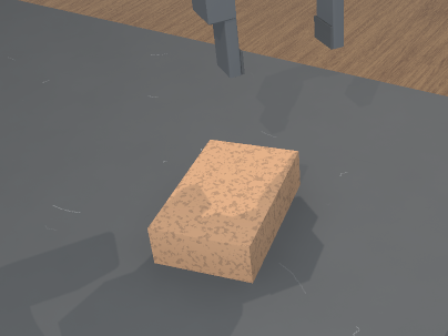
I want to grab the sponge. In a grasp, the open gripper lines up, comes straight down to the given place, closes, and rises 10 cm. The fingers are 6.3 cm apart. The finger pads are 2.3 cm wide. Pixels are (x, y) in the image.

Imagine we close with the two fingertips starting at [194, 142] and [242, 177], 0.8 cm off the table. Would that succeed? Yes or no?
No
